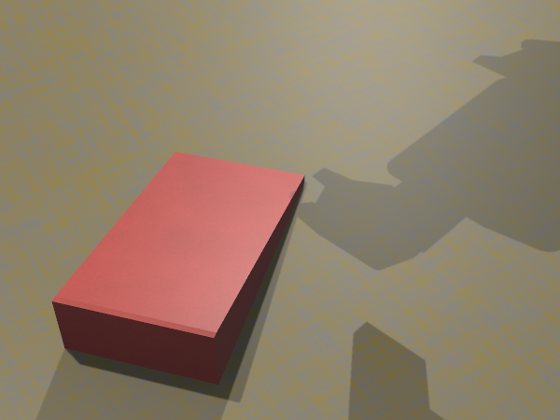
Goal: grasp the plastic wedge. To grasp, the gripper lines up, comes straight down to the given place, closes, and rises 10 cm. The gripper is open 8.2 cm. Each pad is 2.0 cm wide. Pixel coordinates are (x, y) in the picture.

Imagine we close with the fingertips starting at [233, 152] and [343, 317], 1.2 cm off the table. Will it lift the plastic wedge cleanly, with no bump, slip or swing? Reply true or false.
false
